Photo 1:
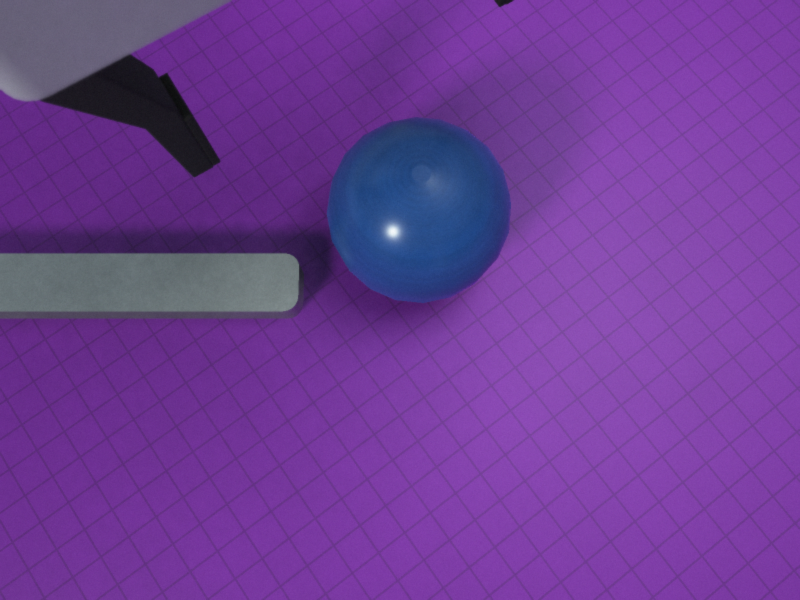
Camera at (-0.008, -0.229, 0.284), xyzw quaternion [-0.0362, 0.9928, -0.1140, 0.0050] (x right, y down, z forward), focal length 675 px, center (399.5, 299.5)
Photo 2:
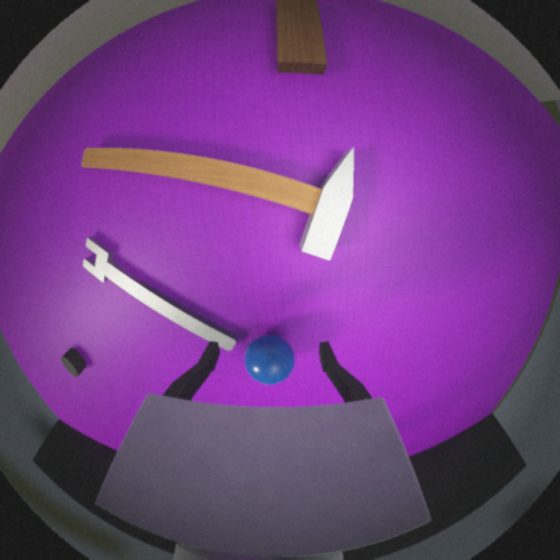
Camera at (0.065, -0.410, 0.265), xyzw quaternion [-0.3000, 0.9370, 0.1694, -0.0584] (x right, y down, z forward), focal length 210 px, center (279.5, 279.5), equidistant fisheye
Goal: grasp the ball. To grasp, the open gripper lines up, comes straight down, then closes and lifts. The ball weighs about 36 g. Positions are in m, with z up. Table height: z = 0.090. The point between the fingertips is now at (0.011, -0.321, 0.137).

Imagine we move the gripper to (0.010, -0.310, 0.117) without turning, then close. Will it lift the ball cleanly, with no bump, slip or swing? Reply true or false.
false

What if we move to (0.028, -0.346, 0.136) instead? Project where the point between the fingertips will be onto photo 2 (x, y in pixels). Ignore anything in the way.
(268, 313)

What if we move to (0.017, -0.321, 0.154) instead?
(261, 359)

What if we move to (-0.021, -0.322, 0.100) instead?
(298, 337)

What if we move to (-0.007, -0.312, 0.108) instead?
(280, 343)

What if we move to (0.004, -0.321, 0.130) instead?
(276, 346)

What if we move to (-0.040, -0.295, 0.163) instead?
(301, 411)
